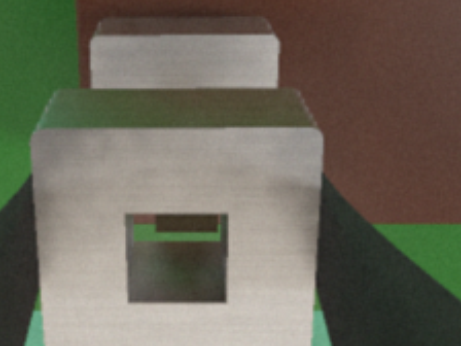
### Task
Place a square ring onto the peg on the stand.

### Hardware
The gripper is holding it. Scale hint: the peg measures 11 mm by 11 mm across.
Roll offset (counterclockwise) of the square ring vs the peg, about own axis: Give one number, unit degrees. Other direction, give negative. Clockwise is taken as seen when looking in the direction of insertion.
0
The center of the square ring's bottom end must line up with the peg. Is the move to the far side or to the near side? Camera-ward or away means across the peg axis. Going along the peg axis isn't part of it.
Far side
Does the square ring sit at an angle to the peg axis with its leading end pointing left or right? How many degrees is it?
0 degrees
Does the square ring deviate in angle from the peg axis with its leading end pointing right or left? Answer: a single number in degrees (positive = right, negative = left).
0
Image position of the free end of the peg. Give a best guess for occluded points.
(186, 204)
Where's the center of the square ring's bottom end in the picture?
(176, 202)
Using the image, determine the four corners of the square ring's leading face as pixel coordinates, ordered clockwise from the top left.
(50, 88), (301, 86), (290, 305), (64, 305)
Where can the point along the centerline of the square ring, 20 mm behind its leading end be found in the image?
(176, 259)
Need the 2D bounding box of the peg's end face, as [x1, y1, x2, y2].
[154, 175, 218, 233]
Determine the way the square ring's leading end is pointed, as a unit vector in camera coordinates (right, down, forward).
[0.02, -0.33, 0.94]
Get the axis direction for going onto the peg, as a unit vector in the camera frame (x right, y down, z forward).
[0.02, -0.33, 0.94]
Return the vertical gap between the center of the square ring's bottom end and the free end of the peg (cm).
0.11 cm
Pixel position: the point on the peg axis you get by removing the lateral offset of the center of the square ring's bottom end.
(186, 207)
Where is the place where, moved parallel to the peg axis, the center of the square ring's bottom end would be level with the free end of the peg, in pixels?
(176, 199)
